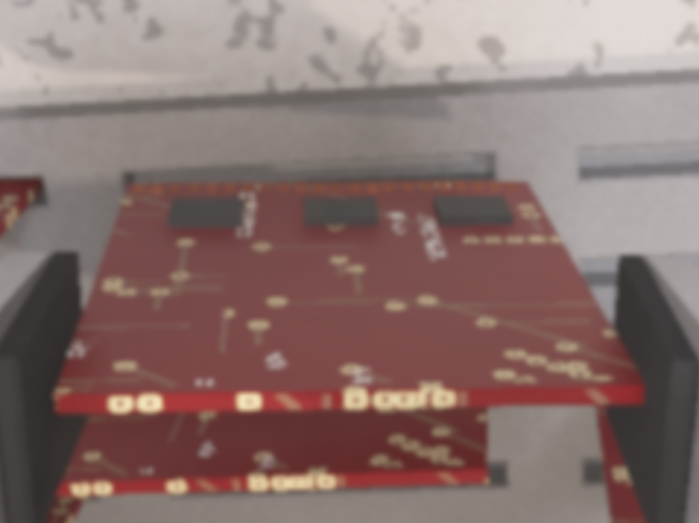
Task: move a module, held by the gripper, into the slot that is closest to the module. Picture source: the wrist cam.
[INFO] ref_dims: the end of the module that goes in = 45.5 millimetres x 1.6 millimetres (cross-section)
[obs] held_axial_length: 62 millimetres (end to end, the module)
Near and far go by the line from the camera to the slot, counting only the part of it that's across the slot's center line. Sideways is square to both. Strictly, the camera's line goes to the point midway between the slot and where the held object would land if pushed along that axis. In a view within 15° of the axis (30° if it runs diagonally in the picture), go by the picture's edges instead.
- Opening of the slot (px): [307, 178]
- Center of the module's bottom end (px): [329, 188]
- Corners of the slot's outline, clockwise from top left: [121, 173], [494, 154], [495, 184], [126, 202]
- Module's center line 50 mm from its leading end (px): [347, 345]
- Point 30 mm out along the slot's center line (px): [276, 257]
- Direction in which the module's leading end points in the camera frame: [-0.06, -0.42, 0.91]
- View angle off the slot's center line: 17.8°
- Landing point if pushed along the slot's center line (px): [345, 142]
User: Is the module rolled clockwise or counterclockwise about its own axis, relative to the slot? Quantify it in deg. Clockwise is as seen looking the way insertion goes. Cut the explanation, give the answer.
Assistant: Clockwise, 4.6°
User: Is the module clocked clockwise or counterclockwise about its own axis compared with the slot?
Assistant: Clockwise
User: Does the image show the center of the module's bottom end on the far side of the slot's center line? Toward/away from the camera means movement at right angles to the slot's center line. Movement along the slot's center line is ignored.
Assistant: No
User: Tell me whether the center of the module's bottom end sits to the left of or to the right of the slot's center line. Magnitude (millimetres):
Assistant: Right, 2.9 mm
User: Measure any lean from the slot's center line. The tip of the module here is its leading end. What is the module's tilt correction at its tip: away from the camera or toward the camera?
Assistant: The tip needs 4.3° toward the camera.
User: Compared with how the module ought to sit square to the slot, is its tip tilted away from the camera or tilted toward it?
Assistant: Away from the camera
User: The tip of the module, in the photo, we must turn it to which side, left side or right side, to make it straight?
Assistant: right
